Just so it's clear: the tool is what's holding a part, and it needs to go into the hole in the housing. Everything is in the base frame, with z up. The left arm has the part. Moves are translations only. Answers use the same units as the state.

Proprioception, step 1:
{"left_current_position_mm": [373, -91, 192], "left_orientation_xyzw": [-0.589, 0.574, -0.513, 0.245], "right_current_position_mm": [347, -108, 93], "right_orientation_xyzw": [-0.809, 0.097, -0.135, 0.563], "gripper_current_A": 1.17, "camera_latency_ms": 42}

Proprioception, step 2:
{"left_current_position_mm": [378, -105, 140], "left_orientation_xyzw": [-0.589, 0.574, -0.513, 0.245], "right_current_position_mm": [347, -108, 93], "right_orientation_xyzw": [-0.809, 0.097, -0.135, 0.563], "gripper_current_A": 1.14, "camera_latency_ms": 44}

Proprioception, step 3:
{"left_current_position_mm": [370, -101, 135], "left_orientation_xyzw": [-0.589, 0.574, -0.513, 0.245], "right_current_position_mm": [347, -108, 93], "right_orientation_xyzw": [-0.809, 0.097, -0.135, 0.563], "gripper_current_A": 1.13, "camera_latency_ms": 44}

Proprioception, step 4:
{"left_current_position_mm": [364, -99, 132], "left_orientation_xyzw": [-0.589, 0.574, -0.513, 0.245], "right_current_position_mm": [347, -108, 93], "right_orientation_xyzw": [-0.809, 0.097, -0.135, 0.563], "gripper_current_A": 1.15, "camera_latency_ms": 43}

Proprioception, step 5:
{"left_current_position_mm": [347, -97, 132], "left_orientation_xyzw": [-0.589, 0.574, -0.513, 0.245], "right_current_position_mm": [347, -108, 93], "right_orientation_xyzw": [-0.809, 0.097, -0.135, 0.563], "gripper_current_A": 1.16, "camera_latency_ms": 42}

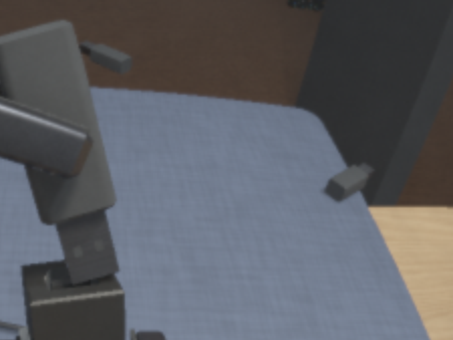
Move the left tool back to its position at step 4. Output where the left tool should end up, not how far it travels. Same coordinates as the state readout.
[364, -99, 132]
